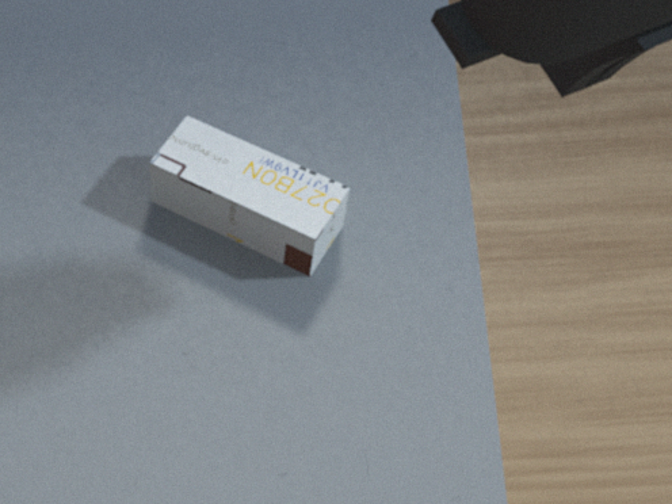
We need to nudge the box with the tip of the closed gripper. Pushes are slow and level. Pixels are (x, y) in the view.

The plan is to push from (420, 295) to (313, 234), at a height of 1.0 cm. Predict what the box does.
It slides along with almost no turn.
